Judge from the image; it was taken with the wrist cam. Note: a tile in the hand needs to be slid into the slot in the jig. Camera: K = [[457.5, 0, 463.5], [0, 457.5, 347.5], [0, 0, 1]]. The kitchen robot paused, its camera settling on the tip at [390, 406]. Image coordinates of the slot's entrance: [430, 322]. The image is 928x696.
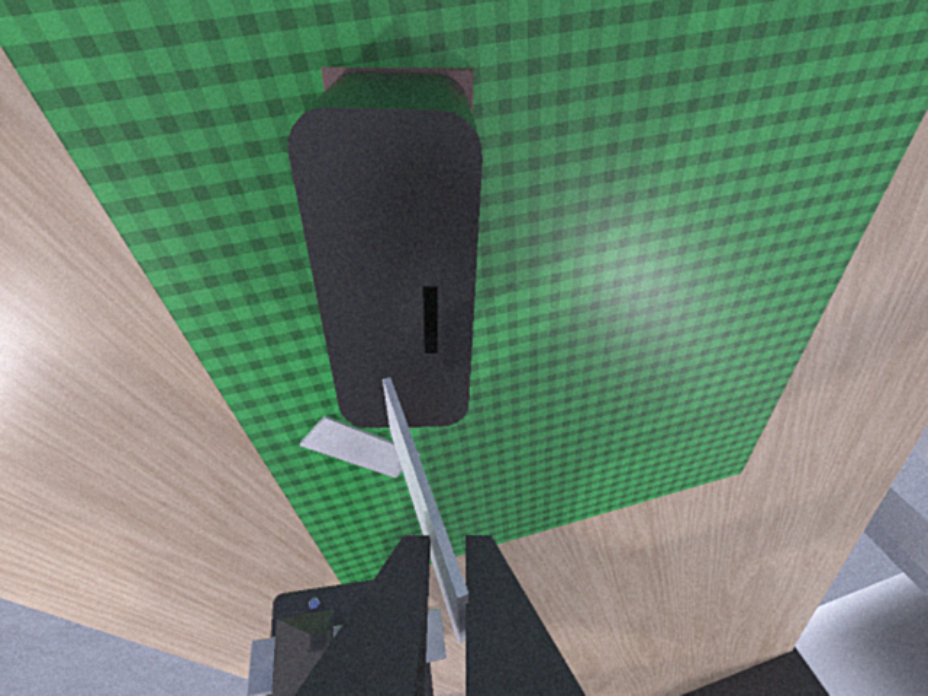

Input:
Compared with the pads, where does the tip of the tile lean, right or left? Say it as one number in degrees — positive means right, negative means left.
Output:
-20

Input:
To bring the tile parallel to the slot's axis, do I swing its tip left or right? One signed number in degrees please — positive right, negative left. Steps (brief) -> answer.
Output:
Tip at [390, 406]
50 mm back along its center line: [438, 547]
If it were straight, that would be at [374, 560]
The difference has a component of 62.8 px right
At about 4.24 px/mm, that's 62.8 / 4.24 = 14.8 mm
Its back end leans asin(14.8 / 50) = 17° that way, so its tip points left
Answer: +17

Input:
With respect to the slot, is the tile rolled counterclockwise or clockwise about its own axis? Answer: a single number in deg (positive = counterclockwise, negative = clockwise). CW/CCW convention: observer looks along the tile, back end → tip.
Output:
+2

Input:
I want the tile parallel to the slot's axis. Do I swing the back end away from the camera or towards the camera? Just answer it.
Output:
Away

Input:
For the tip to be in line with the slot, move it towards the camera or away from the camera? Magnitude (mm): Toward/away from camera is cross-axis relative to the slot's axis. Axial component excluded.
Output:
Towards, 21.4 mm
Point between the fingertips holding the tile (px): [447, 539]
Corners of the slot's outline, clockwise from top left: [422, 286], [437, 286], [438, 353], [424, 354]
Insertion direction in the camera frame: [-0.05, -0.62, 0.78]
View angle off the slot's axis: 35°
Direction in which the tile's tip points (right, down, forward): [-0.35, -0.59, 0.73]
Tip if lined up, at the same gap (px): [430, 356]
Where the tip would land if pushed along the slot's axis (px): [394, 369]
